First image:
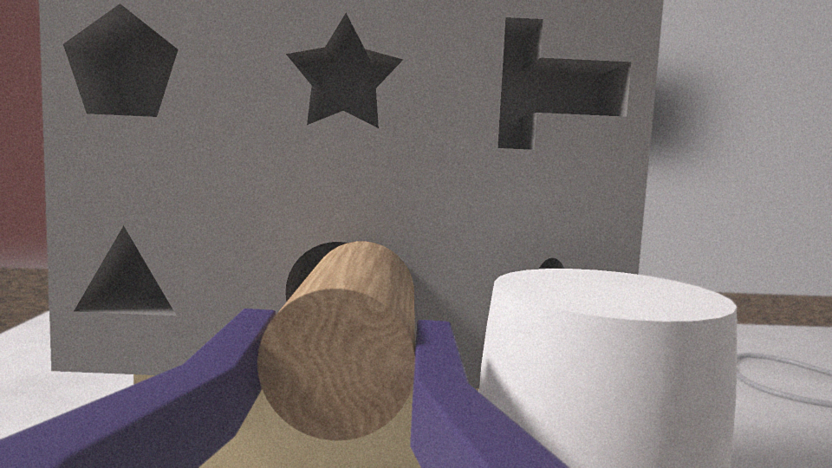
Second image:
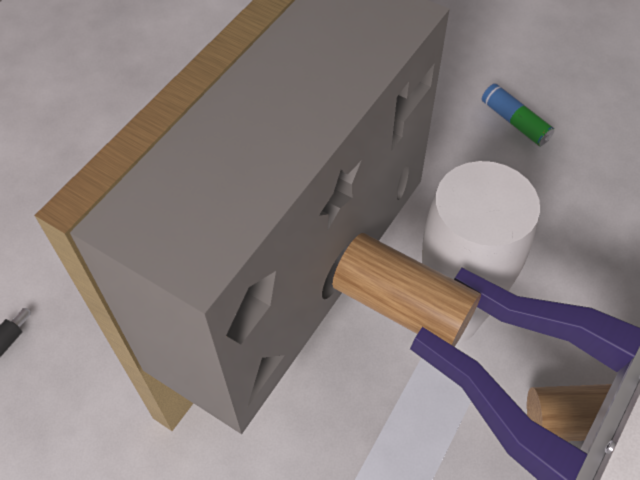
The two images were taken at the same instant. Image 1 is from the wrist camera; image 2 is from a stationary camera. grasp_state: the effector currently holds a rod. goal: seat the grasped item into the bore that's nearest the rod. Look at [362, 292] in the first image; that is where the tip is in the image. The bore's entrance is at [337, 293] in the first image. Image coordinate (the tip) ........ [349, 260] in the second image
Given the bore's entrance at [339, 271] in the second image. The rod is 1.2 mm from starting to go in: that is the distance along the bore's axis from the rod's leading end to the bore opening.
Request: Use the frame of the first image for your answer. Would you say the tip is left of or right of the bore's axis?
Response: Right

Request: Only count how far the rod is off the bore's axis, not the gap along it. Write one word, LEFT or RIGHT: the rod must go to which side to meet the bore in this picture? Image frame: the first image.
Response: LEFT

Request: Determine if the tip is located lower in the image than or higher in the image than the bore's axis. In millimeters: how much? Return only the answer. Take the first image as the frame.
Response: Higher, 0.4 mm
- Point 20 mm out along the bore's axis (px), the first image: [327, 313]
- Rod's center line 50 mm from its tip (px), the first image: [339, 357]
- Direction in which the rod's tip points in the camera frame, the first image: [-0.01, -0.13, 0.99]
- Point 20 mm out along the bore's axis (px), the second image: [380, 293]
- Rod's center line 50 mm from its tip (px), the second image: [455, 317]
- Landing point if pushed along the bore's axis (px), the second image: [346, 259]
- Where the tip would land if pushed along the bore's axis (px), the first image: [362, 291]
